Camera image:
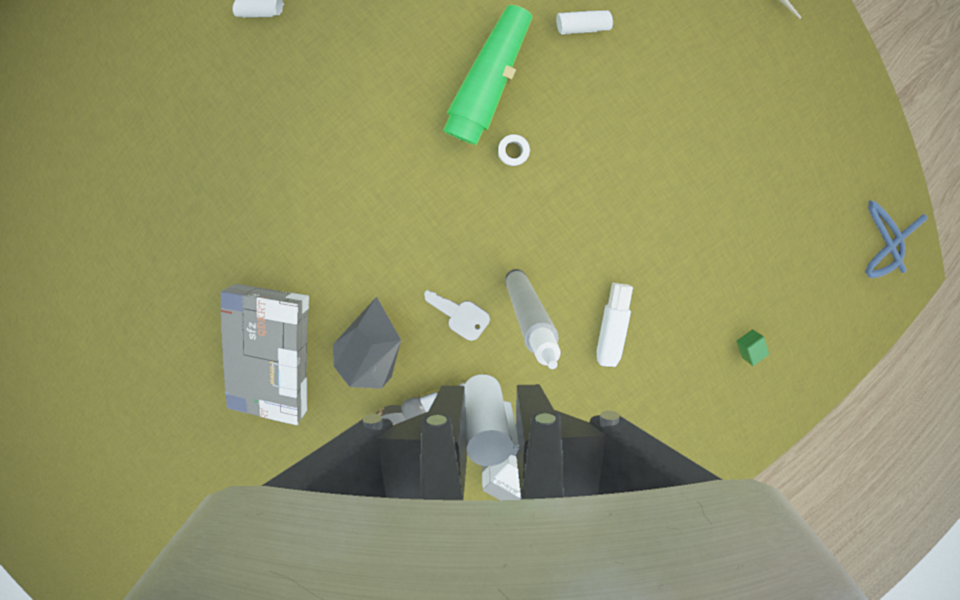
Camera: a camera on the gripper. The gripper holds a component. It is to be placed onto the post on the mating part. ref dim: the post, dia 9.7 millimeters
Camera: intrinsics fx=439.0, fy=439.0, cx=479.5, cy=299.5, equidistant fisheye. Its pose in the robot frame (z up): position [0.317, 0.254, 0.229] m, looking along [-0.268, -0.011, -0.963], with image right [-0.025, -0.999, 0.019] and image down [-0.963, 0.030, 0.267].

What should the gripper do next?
Swing the component's rear end 2° to the left and 3° toward the viewer, pivoting on its leading end. Move the component 24.9 mm to the right and 0.6 mm toward the viewer. Then push it straight on.
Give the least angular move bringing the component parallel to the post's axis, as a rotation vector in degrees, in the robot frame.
[-3, 3, 0]
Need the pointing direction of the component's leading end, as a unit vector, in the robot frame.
[0.05, 0.05, -1.00]
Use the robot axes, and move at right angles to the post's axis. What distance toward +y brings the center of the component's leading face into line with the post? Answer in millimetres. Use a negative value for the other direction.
-24.2
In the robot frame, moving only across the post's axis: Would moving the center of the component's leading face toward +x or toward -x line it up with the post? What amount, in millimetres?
5.8 mm +x
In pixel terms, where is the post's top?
(552, 364)
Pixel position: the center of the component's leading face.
(481, 390)
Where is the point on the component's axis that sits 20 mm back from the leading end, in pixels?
(486, 425)
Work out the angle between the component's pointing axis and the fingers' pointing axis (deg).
7
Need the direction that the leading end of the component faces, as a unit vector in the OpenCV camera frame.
[-0.07, -0.31, 0.95]
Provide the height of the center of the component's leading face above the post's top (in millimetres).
5.7
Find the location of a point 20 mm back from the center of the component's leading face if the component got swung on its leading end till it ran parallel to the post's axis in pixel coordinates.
(483, 422)
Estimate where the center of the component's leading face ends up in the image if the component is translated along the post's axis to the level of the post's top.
(481, 383)
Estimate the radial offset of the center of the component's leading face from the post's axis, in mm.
24.9
